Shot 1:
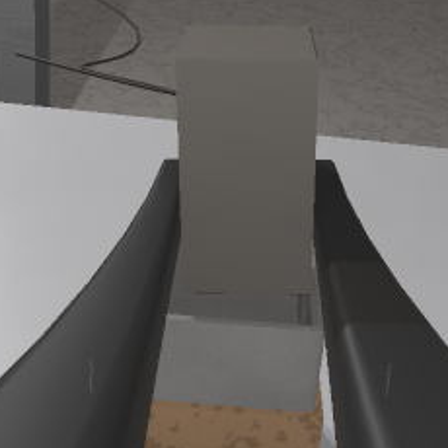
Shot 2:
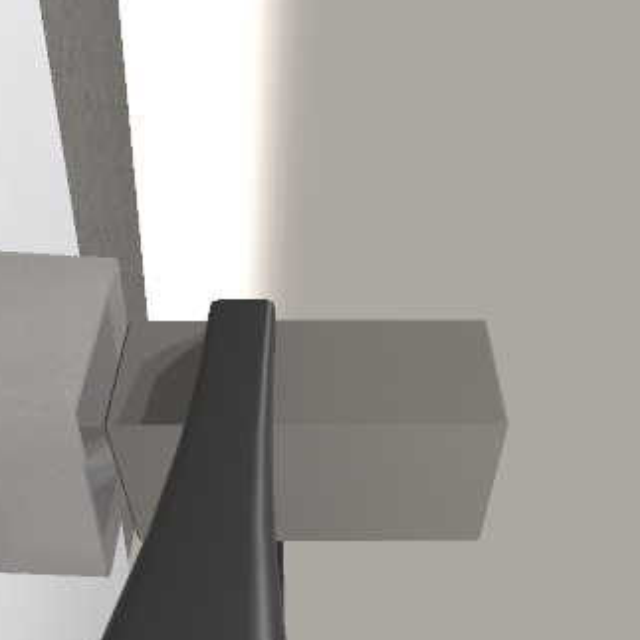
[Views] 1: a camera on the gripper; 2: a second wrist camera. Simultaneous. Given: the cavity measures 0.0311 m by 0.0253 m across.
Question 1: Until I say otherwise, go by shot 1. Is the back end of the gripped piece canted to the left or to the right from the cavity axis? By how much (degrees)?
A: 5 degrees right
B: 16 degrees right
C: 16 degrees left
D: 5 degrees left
D
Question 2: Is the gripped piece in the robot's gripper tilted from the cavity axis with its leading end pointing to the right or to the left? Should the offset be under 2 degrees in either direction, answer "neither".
right
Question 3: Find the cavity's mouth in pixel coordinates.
[237, 272]
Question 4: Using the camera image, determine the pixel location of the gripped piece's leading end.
[247, 263]
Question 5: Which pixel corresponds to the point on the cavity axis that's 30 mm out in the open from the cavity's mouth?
[249, 148]
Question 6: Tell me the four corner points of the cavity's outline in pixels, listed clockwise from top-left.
[173, 231], [305, 242], [313, 320], [157, 307]
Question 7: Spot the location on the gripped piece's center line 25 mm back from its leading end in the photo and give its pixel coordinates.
[248, 159]
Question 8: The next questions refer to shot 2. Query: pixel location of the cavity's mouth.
[113, 422]
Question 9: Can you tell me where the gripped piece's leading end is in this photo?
[133, 434]
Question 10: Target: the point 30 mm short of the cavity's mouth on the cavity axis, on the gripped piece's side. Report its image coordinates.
[322, 432]
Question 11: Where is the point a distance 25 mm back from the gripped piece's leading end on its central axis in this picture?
[305, 433]
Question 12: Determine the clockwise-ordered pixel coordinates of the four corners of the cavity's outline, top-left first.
[116, 279], [136, 429], [110, 557], [80, 411]
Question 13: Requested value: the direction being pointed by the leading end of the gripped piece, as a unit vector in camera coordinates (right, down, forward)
[-1.00, 0.00, 0.00]
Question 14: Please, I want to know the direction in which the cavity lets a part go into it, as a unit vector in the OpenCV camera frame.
[-1.00, -0.05, -0.06]
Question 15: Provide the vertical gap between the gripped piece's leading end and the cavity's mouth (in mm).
2.7
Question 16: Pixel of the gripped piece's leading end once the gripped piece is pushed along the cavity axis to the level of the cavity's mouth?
[114, 433]
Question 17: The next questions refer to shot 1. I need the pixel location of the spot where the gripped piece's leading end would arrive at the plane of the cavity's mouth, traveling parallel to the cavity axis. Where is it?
[246, 274]
